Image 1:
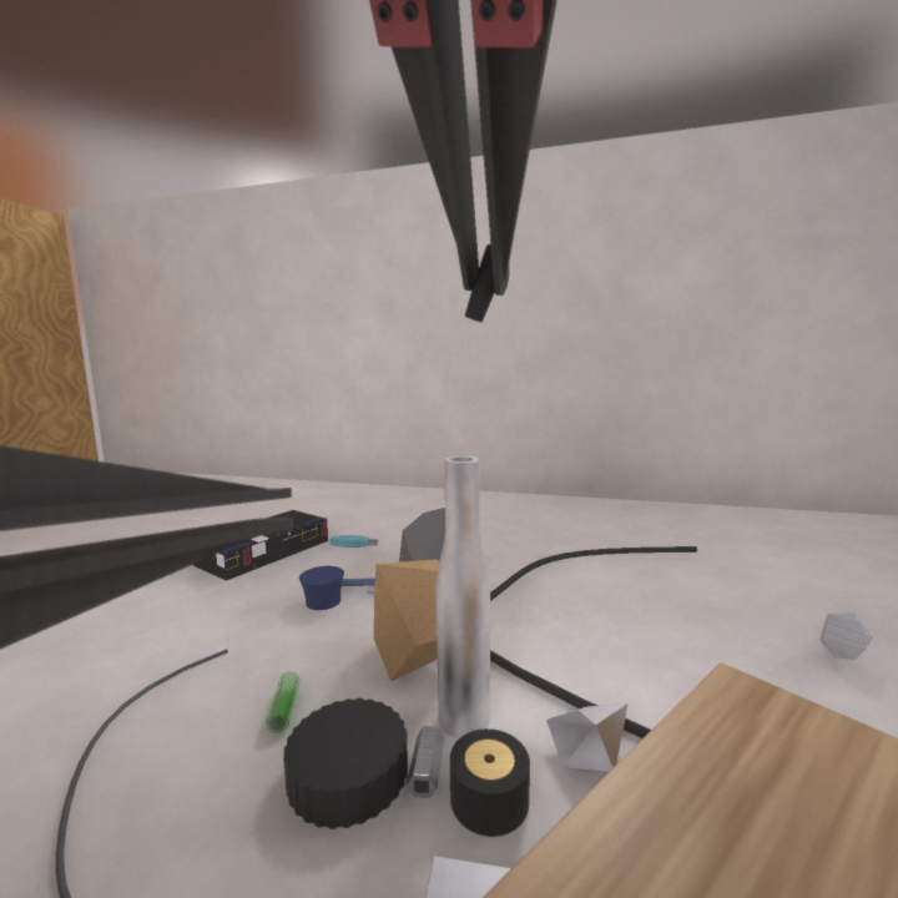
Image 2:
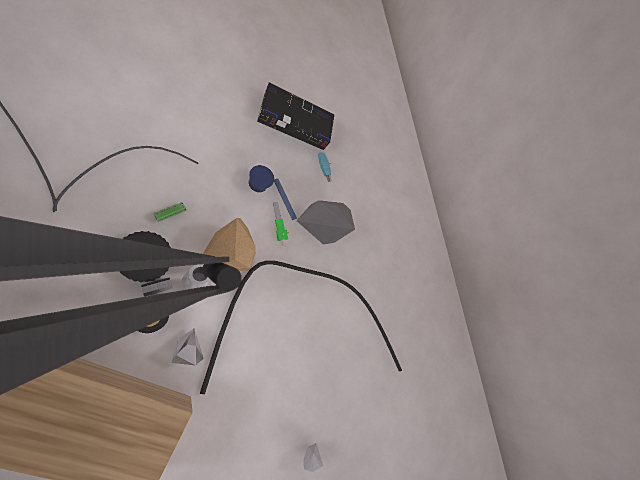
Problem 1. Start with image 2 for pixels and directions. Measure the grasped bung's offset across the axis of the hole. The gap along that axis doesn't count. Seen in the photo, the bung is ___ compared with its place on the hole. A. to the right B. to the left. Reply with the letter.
A

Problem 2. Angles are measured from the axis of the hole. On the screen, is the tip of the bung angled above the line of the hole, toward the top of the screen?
Yes

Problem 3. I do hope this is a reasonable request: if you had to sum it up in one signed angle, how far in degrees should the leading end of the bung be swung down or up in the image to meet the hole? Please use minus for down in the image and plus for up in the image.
-17°

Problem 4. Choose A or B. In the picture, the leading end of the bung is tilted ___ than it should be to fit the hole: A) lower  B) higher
B

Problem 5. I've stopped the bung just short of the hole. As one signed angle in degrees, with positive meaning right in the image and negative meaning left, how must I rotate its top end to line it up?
-12°

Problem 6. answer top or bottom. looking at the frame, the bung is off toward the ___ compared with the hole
bottom

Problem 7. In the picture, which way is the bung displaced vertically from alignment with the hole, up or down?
Down

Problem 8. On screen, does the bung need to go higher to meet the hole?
Yes
